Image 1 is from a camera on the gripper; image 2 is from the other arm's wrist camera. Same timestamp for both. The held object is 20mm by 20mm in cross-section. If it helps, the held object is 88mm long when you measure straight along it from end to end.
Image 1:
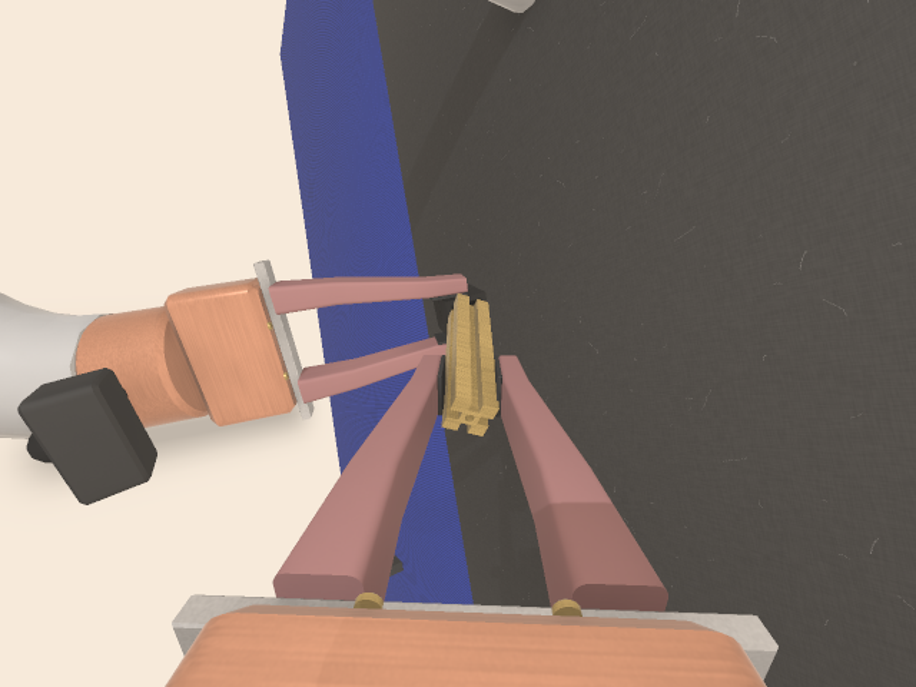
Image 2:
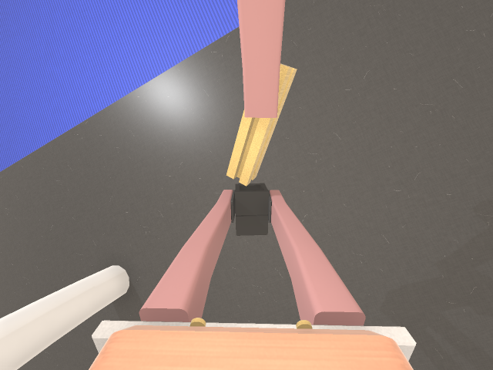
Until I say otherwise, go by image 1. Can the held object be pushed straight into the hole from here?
Not yet. Swing the held object's rear end 16.9° right and 19.6° up in the image, pivoting on its tip. Twist it 26.8° counterclockwise, as seen from its rear end. Move the held object 0.5 cm right and 0.7 cm down in the image. Then push it straight in.

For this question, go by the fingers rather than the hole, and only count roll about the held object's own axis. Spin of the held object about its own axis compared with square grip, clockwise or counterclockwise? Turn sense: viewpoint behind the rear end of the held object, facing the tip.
clockwise

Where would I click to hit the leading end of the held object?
(467, 310)

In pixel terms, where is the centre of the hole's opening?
(469, 317)

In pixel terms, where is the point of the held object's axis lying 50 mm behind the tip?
(468, 362)

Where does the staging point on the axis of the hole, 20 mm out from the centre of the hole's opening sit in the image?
(479, 324)

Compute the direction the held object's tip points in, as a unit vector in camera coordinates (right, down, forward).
[0.01, -0.62, 0.79]

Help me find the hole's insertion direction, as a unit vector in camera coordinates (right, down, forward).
[-0.30, -0.30, 0.91]

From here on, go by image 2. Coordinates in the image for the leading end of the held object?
(241, 176)

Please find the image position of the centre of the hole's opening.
(250, 187)

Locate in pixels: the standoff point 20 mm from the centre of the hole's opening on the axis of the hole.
(250, 165)

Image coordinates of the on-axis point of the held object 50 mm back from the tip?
(259, 121)

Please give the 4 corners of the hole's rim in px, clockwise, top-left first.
(239, 184), (260, 184), (263, 190), (239, 190)

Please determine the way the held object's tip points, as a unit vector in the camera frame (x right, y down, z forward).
[-0.28, 0.78, 0.56]

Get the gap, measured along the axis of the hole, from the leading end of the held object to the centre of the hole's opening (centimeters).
1.1 cm

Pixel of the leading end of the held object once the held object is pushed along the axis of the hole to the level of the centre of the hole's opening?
(241, 188)

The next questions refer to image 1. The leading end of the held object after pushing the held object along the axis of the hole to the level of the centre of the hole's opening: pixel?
(462, 306)
